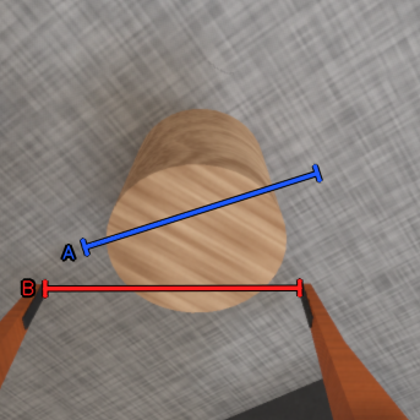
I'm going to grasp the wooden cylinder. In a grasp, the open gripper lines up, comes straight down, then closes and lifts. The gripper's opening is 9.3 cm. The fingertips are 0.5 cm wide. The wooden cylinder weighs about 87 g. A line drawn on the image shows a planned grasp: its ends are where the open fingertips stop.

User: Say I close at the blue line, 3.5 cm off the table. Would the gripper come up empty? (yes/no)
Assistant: no
